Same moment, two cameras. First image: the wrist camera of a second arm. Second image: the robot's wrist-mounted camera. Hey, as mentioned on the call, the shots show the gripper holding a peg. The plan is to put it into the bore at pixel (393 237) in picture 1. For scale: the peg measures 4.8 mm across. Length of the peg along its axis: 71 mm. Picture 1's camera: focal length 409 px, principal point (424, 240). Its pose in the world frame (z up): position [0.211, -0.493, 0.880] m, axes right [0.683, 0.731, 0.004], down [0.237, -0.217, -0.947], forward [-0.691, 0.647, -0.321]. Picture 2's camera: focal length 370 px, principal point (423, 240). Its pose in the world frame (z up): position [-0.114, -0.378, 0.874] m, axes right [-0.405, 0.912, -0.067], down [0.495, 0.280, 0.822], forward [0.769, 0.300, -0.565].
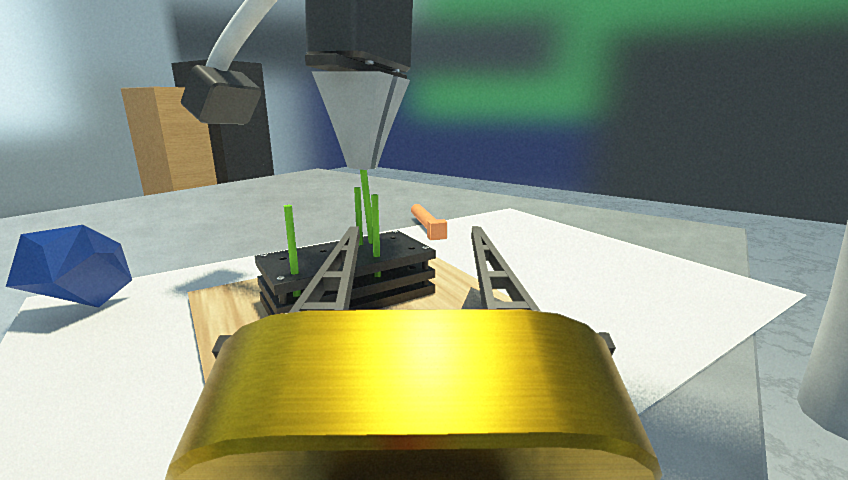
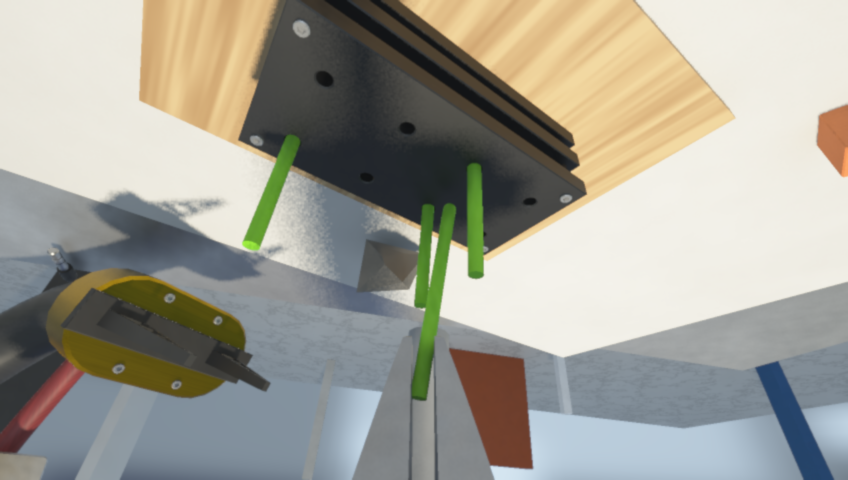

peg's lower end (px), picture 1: (372, 243)
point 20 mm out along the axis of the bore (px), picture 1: (392, 213)
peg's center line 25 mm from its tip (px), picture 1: (368, 211)
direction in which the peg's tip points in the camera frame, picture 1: [0.06, 0.92, 0.40]
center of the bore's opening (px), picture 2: (529, 202)
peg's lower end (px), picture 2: (450, 205)
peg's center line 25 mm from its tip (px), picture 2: (441, 259)
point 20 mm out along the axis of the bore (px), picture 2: (535, 245)
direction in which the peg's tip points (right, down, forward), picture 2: [0.17, -0.80, 0.58]
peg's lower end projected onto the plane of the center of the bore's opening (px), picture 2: (450, 196)
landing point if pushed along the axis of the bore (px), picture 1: (372, 249)
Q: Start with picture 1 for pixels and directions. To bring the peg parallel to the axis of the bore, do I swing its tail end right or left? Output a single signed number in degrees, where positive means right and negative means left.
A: +4
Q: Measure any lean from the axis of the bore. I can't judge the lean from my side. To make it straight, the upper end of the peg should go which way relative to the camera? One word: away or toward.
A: away
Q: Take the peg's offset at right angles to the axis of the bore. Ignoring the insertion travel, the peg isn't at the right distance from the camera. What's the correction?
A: Move it farther from the camera.
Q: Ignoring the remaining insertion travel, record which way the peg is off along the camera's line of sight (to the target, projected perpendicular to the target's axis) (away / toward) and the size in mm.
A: Toward, 26 mm
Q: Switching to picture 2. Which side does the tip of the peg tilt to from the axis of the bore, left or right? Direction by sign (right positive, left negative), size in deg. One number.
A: +5
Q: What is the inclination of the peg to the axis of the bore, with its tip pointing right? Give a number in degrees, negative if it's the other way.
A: +5
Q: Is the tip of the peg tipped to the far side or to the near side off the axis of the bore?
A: far side
